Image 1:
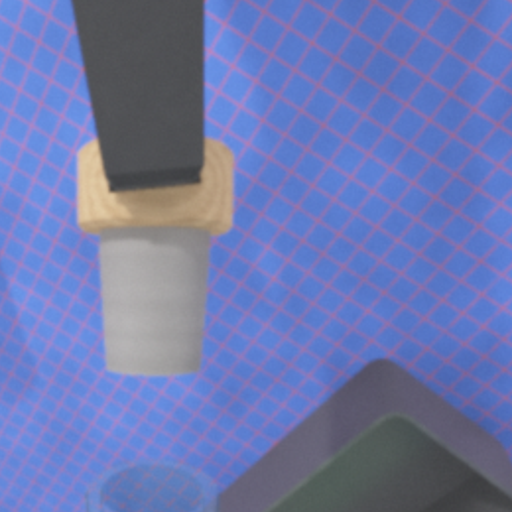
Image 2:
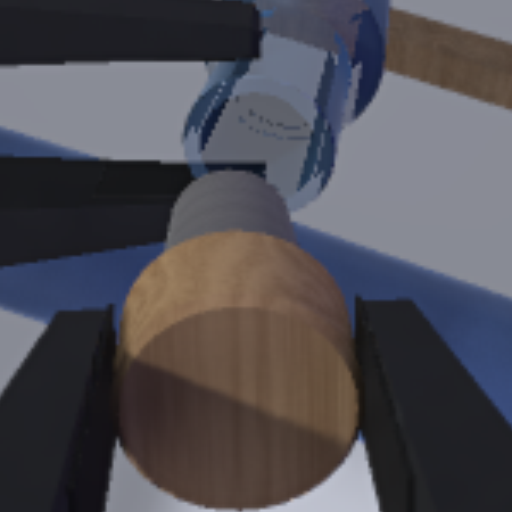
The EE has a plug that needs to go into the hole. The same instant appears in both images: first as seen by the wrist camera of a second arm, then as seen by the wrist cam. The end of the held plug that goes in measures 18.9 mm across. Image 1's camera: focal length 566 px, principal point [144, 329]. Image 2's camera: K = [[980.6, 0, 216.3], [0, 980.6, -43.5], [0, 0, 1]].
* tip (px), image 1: [153, 368]
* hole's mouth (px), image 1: [152, 490]
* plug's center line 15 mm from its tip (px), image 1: [154, 282]
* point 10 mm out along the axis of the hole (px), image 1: [152, 442]
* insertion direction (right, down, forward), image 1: [0.00, 0.96, 0.27]
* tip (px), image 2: [230, 224]
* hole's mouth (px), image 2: [257, 148]
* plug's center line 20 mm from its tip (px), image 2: [234, 310]
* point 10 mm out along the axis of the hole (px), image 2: [247, 176]
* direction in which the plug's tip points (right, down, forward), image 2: [-0.01, -0.25, 0.97]
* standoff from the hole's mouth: 24.2 mm
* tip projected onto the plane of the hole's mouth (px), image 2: [257, 149]
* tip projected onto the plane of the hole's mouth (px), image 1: [153, 490]
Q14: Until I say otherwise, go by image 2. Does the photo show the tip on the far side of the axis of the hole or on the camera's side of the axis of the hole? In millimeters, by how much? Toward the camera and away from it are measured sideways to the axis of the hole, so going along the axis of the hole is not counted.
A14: 0.2 mm to the far side
